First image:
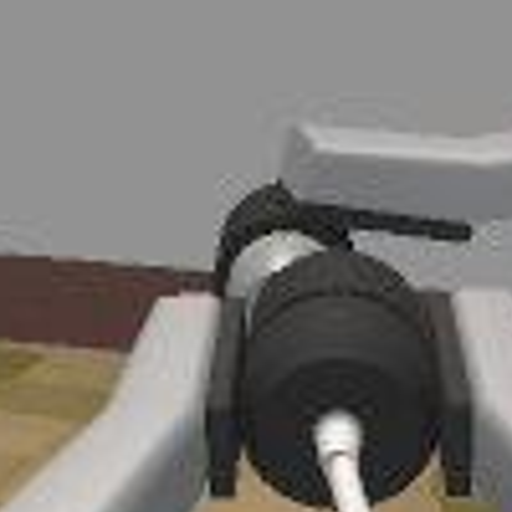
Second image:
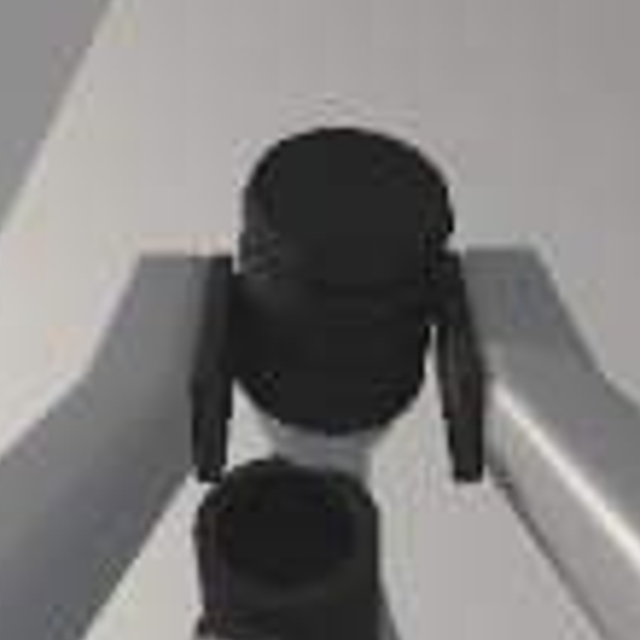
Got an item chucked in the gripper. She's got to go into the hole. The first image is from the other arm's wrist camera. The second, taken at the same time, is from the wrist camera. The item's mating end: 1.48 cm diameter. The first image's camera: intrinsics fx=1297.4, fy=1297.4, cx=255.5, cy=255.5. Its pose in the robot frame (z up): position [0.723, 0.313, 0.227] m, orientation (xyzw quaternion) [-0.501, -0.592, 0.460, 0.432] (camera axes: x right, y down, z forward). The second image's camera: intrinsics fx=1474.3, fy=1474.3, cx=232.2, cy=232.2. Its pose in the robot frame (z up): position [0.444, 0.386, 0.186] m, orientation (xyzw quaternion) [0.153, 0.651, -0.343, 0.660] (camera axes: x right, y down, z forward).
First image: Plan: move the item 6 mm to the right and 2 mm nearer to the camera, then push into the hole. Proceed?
No. Tilt the item's back end 6 deg nearer to the camera, pivoting on its tip. Then make that move, and push it straight in.
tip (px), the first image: (285, 312)
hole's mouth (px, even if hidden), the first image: (336, 330)
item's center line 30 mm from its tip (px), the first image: (285, 247)
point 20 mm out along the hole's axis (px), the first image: (334, 265)
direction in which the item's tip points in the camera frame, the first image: [-0.02, 0.27, -0.96]
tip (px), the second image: (319, 428)
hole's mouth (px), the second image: (286, 527)
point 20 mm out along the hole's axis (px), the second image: (279, 400)
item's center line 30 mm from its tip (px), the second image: (347, 209)
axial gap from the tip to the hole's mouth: 10 mm
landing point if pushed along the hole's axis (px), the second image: (321, 487)
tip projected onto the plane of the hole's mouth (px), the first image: (283, 346)

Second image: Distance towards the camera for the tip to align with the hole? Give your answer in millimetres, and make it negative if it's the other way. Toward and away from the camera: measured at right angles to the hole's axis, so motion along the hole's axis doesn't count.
5

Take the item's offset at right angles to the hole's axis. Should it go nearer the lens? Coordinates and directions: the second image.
Yes
